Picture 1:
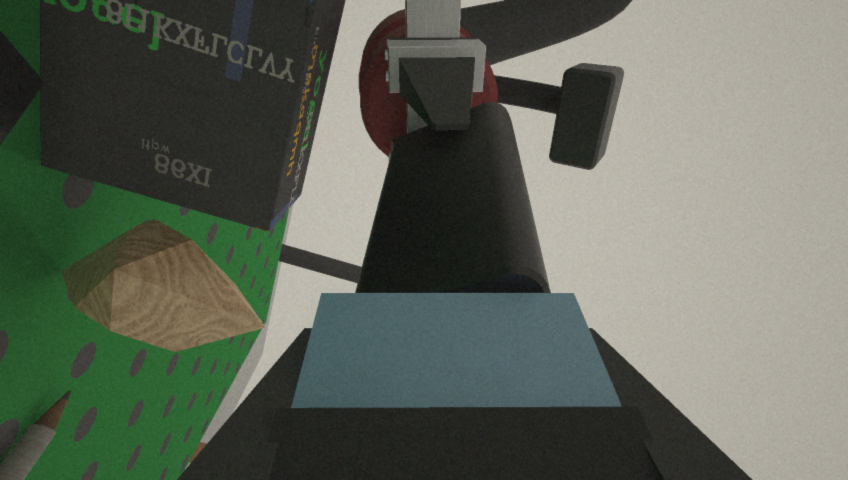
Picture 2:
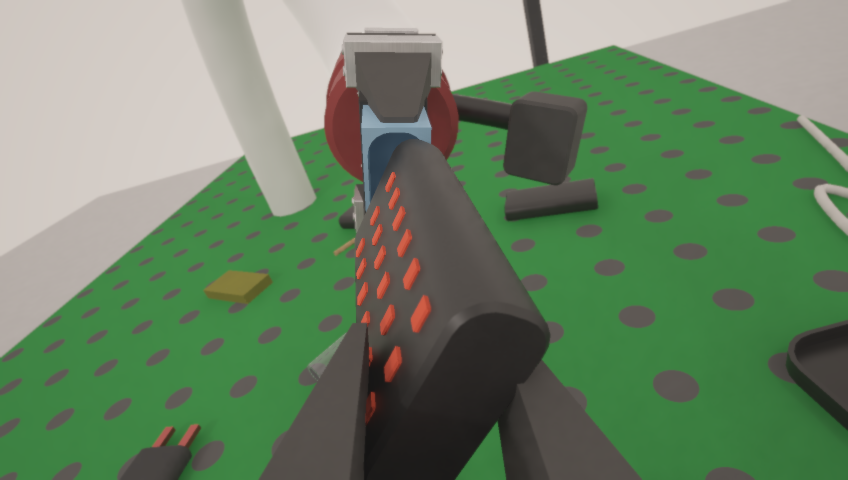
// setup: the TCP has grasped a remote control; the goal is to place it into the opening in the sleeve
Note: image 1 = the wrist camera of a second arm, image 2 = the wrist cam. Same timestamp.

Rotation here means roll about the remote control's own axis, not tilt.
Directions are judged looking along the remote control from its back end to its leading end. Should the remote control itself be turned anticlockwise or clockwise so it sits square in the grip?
anticlockwise

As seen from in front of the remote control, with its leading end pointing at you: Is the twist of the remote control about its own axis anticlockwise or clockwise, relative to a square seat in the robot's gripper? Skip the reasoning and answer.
anticlockwise

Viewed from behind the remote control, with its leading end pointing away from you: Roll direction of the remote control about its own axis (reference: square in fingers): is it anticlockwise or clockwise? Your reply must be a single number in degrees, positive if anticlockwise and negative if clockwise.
-24

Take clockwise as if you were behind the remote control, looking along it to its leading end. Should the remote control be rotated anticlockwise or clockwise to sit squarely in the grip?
anticlockwise
